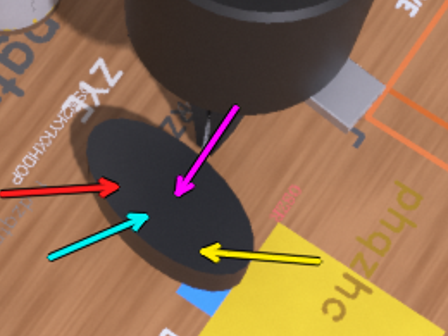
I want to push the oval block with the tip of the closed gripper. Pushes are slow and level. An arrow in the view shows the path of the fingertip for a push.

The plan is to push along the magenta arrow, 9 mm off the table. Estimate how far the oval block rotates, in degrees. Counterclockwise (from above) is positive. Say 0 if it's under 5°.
0
